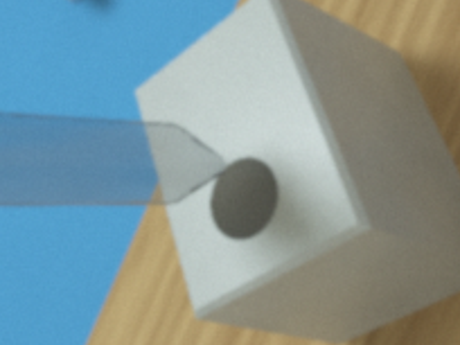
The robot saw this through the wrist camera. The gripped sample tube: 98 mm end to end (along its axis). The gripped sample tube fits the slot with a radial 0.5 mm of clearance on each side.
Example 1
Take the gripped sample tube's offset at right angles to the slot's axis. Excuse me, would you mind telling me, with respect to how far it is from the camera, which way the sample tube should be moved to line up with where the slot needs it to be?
Nearer the camera
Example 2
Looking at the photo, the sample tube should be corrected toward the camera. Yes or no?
Yes
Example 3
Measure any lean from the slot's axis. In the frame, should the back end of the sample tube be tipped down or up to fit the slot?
up
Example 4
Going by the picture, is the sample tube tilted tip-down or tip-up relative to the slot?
tip-up
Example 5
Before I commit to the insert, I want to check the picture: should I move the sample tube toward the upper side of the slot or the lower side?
Move it toward the lower side in the picture.
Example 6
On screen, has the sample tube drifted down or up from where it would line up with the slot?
Up
